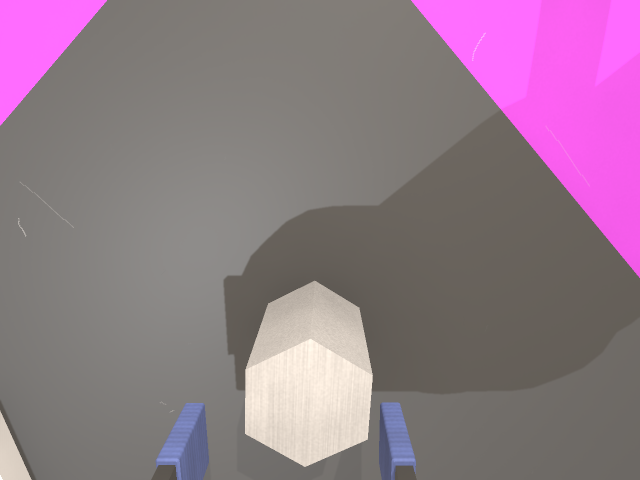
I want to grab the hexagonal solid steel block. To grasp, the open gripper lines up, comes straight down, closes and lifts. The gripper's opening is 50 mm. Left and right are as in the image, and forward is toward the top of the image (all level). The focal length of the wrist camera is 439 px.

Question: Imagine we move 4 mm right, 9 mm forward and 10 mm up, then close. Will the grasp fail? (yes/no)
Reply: no
